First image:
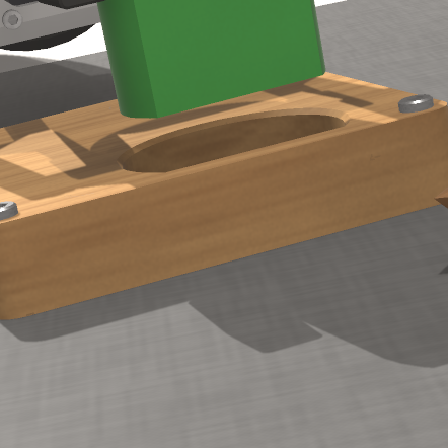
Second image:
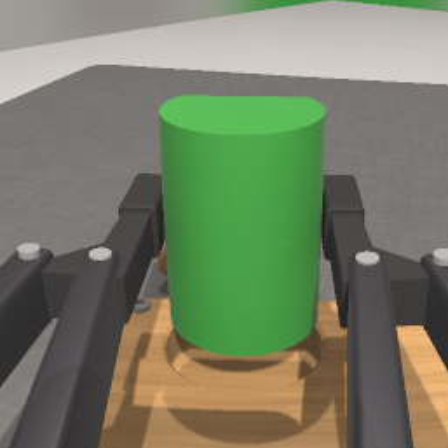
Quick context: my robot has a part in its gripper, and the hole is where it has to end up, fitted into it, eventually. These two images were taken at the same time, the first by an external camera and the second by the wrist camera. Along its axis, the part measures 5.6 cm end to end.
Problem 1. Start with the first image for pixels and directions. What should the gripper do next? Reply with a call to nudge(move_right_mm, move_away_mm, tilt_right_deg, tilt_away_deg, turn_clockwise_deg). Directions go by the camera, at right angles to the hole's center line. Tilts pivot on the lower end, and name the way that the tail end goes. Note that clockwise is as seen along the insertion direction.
nudge(0.2, 0.3, 0, 0, 0)
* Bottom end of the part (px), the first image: (222, 90)
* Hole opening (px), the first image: (231, 139)
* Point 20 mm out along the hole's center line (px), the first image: (212, 33)
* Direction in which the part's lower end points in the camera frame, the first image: [0.21, 0.93, 0.32]
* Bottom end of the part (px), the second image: (244, 312)
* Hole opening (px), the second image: (244, 340)
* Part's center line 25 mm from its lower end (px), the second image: (243, 229)
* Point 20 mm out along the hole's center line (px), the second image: (242, 278)
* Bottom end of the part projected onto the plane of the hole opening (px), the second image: (245, 340)
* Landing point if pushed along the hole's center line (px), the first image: (231, 139)
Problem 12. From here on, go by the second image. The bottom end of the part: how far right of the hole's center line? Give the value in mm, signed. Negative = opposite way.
0.2
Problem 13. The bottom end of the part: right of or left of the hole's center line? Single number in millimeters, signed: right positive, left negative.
0.2
